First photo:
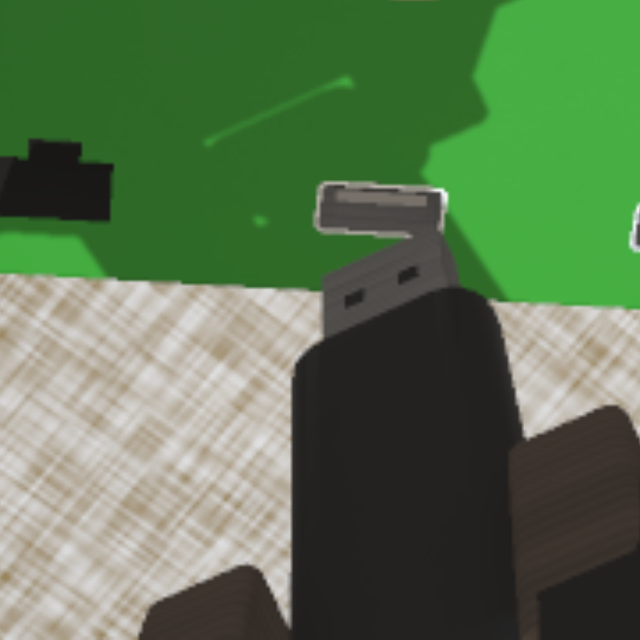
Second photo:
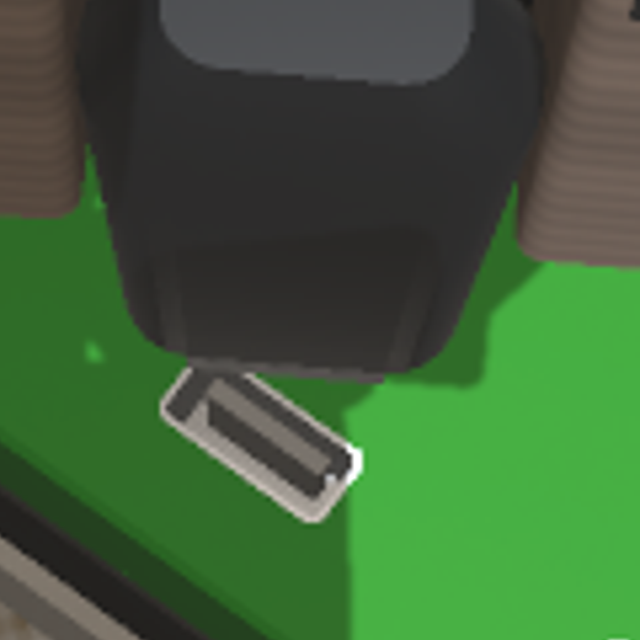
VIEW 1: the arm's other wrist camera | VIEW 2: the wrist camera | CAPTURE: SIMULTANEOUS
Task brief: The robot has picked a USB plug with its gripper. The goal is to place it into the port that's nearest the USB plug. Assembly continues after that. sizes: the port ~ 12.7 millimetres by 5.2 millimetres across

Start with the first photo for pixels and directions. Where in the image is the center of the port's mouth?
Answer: [380, 210]

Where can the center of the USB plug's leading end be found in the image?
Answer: [388, 267]

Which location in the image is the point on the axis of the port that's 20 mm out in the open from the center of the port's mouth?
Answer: [392, 333]

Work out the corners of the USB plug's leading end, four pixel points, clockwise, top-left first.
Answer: [320, 275], [436, 223], [456, 260], [340, 312]

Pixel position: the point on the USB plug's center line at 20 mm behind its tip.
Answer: [403, 417]

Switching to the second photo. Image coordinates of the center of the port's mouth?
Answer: [260, 435]

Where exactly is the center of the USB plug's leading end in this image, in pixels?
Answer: [287, 341]

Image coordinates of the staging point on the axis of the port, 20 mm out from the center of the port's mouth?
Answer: [263, 368]

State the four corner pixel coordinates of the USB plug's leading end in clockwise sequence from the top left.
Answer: [192, 296], [389, 313], [383, 385], [186, 368]

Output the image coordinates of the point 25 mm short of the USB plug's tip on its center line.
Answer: [298, 220]

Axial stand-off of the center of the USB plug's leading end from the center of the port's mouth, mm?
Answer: 14.8 mm

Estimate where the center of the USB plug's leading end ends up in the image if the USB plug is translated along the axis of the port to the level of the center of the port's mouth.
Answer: [283, 393]

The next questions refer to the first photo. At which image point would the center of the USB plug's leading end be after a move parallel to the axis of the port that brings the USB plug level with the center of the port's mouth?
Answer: [379, 182]

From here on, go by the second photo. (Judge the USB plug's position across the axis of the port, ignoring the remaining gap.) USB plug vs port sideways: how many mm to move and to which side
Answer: 1.5 mm, left

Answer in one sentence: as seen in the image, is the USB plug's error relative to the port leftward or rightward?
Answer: Its error is rightward.

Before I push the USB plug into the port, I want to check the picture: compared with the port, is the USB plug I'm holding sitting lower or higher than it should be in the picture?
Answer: higher

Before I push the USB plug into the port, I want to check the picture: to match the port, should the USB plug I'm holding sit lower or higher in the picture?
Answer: lower

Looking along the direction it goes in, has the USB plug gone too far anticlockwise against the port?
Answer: Yes

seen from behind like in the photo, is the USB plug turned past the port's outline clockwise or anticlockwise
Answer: anticlockwise

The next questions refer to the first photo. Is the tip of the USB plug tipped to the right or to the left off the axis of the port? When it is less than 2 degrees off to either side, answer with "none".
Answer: none
